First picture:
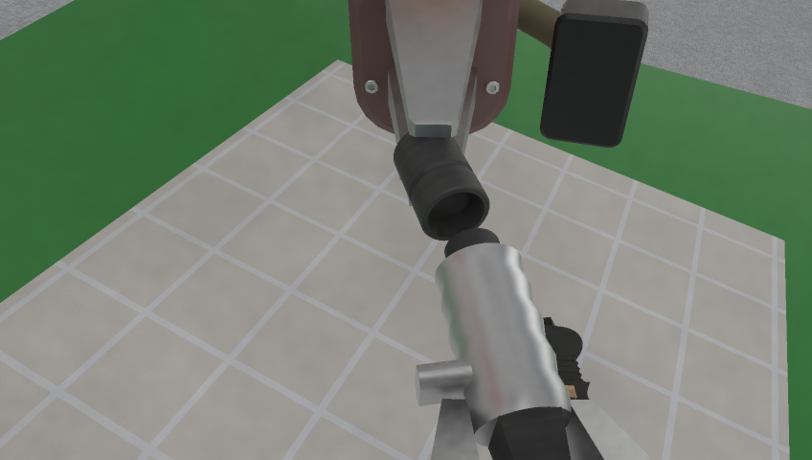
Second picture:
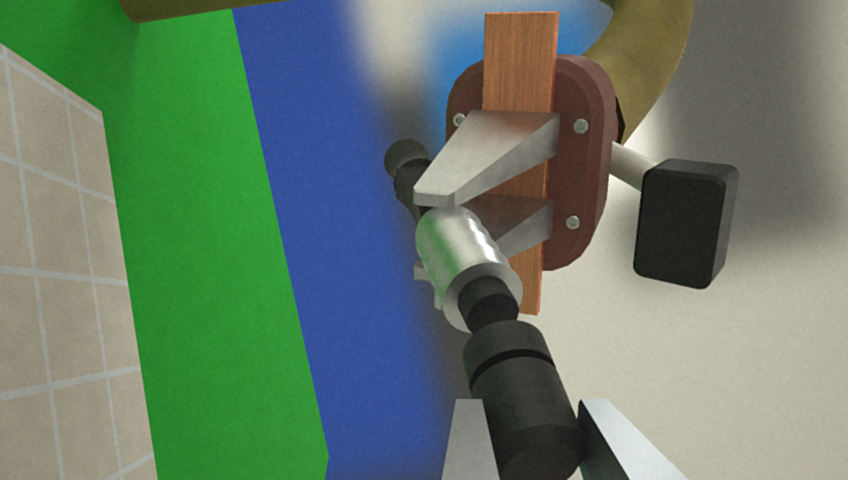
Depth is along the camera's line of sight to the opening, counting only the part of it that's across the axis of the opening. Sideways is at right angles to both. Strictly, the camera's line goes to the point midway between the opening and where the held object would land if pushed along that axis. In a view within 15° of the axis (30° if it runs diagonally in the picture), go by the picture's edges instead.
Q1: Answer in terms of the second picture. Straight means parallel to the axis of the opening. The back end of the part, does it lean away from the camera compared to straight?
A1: Yes

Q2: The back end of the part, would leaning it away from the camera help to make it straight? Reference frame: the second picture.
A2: No

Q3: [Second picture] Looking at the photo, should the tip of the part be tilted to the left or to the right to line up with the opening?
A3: To the left.

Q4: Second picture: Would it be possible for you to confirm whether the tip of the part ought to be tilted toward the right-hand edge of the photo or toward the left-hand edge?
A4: It ought to be tilted toward the left-hand edge.
